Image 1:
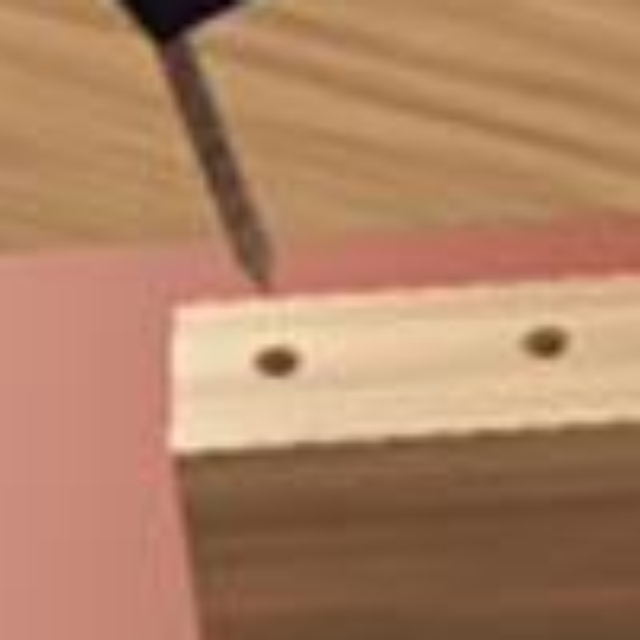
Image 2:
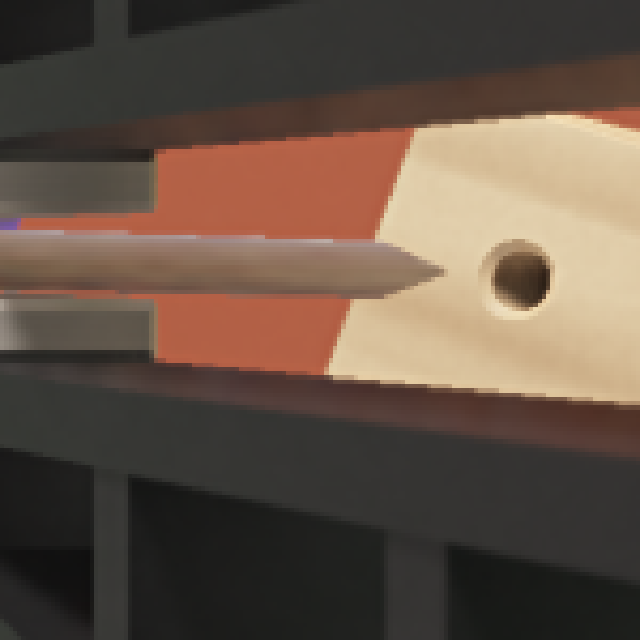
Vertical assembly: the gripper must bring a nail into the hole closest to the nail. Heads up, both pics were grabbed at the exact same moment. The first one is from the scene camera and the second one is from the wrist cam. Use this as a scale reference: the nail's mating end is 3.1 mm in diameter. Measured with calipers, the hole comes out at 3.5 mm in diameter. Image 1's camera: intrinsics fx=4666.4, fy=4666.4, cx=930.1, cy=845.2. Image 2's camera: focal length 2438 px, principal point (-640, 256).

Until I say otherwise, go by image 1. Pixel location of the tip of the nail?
(269, 294)
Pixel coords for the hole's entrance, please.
(278, 361)
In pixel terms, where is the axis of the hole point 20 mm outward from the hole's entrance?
(252, 172)
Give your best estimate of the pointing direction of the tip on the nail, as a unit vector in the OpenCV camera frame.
[0.16, 0.62, 0.77]
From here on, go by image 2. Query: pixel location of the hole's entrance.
(515, 280)
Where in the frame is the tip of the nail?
(442, 271)
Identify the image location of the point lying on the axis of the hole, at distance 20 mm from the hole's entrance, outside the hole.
(307, 247)
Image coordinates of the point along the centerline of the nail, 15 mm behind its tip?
(233, 266)
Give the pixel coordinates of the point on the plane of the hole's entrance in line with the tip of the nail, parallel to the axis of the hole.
(515, 282)
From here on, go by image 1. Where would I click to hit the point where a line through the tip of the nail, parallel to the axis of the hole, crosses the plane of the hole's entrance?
(278, 362)
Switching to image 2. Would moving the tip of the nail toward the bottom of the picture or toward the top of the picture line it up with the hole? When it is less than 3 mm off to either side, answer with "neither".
neither
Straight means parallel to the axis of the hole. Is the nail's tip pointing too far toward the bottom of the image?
No
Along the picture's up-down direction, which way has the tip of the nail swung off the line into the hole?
Upward
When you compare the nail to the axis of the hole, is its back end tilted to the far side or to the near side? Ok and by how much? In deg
11° to the far side
